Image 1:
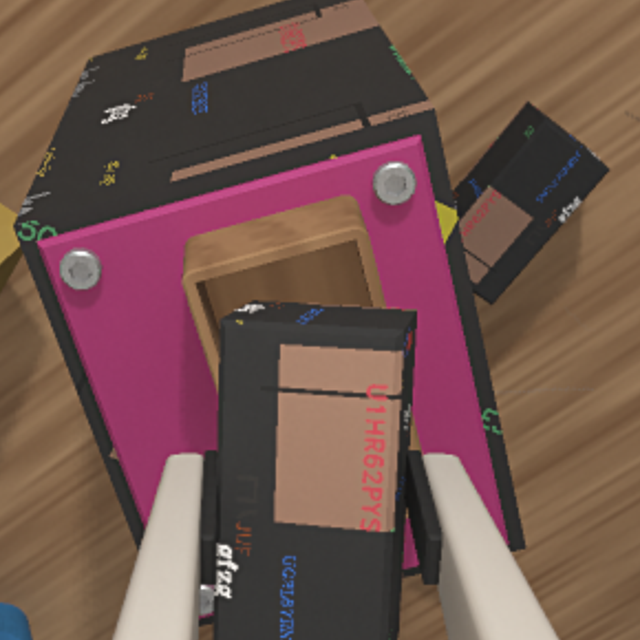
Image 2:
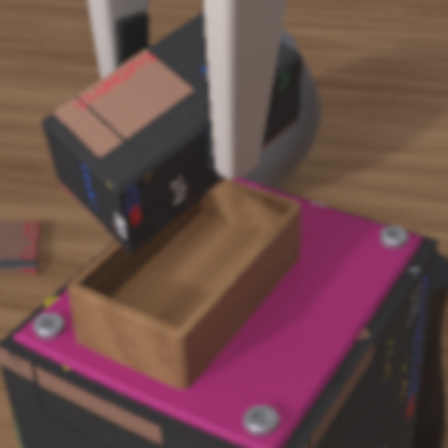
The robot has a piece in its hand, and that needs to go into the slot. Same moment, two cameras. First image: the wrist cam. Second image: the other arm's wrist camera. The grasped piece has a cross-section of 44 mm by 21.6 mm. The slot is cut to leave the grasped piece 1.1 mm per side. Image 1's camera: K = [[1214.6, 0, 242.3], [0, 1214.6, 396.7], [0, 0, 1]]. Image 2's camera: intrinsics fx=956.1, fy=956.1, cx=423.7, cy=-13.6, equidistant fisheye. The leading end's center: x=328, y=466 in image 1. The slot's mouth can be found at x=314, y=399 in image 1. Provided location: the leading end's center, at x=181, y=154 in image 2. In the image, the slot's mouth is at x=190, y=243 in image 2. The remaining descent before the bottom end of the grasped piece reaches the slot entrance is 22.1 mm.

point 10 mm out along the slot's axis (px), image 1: x=319, y=431
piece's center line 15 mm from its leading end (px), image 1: x=310, y=496
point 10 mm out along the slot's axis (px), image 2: x=188, y=203
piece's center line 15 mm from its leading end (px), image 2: x=175, y=104
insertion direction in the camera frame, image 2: [-0.09, 0.92, 0.37]
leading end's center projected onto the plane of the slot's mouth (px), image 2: x=185, y=245
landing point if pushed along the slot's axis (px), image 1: x=316, y=392

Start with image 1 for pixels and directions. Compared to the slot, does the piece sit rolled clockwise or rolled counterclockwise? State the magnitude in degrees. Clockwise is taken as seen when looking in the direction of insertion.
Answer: 16 degrees clockwise

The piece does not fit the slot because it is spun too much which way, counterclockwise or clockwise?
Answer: clockwise

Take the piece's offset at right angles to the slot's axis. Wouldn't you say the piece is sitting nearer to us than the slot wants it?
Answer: Yes

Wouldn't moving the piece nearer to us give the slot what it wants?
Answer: No

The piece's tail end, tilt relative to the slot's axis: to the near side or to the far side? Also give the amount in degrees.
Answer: 18 degrees to the near side

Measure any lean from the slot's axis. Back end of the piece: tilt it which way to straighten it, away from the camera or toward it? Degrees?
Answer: Away from the camera, 18°

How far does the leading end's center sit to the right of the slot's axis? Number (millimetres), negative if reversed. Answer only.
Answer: 0.4

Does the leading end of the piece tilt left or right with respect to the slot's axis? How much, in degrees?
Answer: 11 degrees right
